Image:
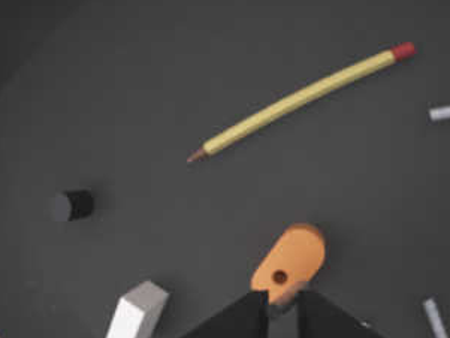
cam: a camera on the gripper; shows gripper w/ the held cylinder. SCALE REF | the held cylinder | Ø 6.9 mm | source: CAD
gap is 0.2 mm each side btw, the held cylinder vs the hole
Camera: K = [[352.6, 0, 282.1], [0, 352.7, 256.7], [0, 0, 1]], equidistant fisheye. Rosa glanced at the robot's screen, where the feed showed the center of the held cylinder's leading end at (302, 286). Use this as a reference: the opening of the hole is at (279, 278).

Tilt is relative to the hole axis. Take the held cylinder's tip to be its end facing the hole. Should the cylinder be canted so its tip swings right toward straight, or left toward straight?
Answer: Left
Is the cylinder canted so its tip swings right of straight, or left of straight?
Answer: Right
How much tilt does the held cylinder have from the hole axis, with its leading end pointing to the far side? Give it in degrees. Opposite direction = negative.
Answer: 1.4
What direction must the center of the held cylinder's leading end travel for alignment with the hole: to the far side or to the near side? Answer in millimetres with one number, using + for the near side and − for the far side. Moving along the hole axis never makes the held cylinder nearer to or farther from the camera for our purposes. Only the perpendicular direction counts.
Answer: 0.3
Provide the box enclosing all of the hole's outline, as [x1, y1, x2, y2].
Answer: [272, 270, 287, 285]
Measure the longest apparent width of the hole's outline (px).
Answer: 15 px
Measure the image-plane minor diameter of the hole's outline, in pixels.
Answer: 14 px
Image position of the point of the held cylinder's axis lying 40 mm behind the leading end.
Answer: (276, 309)
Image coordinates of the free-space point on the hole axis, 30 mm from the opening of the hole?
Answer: (270, 299)
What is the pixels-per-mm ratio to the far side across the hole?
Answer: 2.0
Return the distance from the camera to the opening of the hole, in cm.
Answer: 17.0 cm
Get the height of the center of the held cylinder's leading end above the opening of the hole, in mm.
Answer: 0.9 mm
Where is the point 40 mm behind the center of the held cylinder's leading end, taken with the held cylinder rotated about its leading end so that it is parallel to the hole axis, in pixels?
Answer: (295, 319)
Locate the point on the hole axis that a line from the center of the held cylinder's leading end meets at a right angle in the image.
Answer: (279, 278)
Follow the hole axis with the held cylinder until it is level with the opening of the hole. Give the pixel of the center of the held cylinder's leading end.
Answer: (302, 286)
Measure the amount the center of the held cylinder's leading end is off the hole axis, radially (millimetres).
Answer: 11.8 mm
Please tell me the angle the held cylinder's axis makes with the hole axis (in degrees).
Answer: 11.7 degrees
